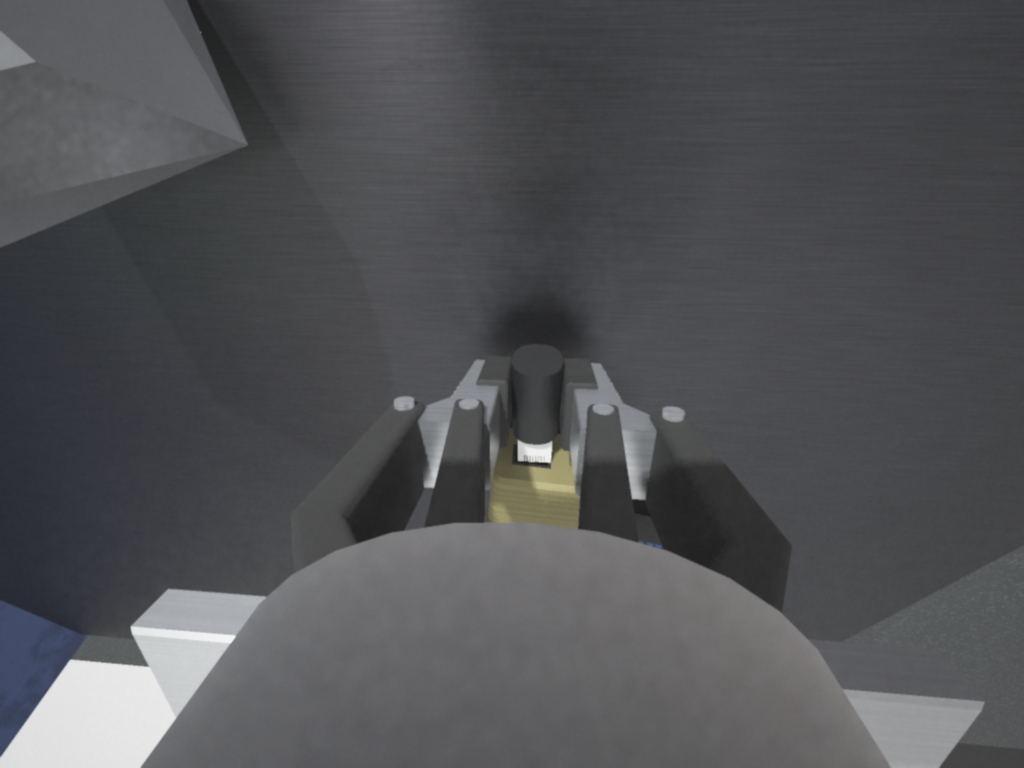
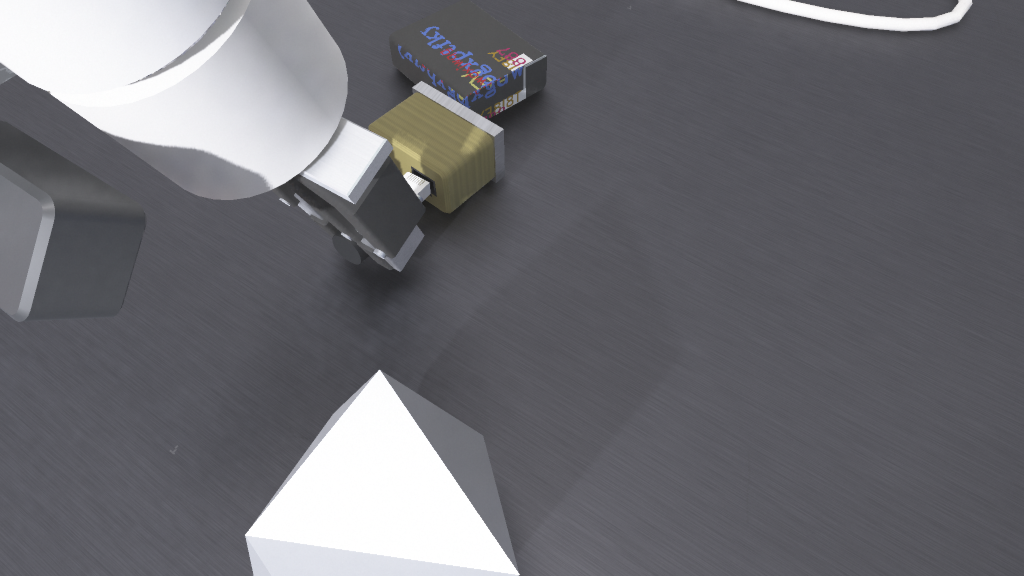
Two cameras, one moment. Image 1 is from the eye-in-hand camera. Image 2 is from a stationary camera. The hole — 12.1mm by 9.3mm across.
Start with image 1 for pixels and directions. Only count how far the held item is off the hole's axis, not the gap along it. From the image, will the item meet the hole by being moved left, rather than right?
Yes
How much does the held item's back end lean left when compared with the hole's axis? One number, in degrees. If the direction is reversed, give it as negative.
+7
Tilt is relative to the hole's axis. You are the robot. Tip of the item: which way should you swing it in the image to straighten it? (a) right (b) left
b
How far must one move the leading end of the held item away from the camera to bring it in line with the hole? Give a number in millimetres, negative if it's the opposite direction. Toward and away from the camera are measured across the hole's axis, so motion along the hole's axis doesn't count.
0
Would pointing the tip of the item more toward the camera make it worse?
No
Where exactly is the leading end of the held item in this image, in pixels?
[534, 454]
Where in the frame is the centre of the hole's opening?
[531, 456]
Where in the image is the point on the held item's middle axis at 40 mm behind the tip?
[537, 375]
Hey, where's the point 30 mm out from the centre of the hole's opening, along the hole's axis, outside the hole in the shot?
[544, 399]
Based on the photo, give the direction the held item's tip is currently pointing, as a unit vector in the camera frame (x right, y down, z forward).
[0.03, 0.69, 0.72]
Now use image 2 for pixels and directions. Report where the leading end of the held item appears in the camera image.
[419, 182]
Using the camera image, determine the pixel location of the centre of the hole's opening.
[423, 181]
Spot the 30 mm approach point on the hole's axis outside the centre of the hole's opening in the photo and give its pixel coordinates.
[372, 221]
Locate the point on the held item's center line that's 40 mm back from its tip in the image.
[357, 240]
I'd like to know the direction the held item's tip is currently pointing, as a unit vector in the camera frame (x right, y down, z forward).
[0.56, -0.65, 0.51]
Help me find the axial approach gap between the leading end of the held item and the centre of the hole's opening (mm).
2 mm
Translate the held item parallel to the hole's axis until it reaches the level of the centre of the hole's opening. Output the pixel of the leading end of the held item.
[422, 180]
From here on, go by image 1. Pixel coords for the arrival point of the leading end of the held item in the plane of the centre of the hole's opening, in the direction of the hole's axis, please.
[533, 457]
